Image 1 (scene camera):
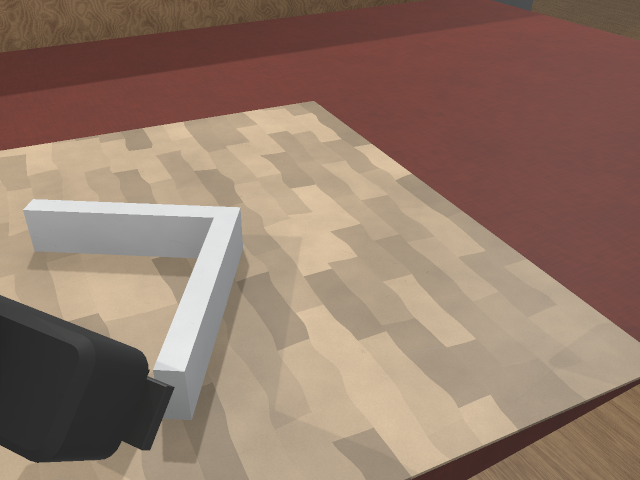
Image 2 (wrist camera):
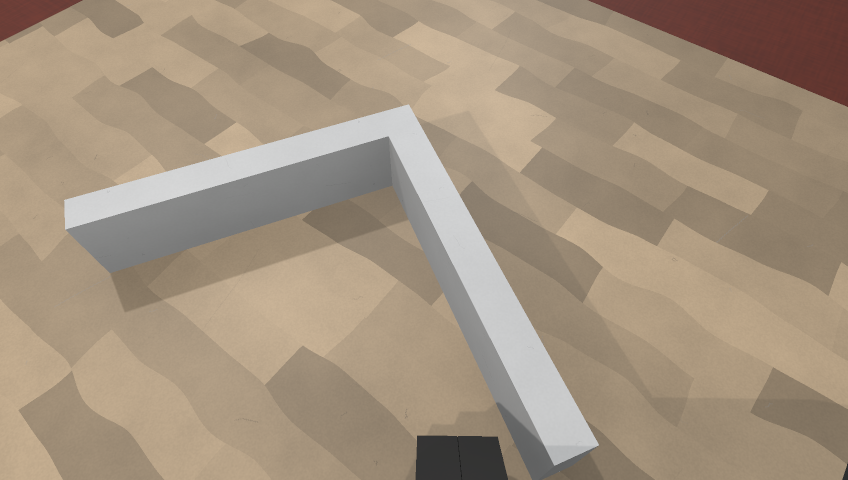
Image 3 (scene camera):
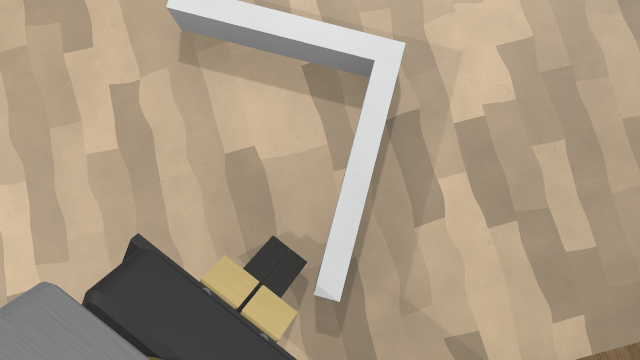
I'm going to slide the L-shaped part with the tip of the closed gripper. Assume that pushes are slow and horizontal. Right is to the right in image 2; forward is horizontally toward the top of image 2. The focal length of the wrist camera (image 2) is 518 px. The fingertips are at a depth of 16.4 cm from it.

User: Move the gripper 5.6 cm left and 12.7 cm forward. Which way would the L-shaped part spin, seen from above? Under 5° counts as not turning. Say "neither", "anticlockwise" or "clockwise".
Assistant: neither

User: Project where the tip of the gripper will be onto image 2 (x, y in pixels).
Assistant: (321, 156)

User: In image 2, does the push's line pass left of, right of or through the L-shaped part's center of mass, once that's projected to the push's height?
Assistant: Through it

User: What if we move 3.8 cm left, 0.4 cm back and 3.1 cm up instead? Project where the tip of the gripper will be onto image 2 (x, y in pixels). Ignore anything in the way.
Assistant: (317, 452)

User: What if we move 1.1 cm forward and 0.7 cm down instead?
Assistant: (454, 426)

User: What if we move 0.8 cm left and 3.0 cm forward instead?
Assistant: (429, 364)

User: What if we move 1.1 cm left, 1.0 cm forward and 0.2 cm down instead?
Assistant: (421, 427)
